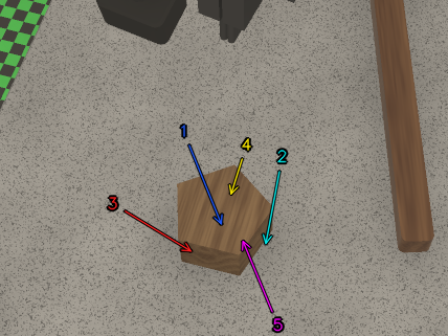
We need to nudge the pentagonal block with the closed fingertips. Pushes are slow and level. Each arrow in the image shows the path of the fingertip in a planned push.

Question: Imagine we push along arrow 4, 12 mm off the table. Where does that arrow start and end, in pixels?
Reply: From [242, 158] to [231, 193]

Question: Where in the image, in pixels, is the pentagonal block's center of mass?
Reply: [221, 221]

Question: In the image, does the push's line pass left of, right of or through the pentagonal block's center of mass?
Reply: Through it

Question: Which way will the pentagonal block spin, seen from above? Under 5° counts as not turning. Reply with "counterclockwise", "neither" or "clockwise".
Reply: neither
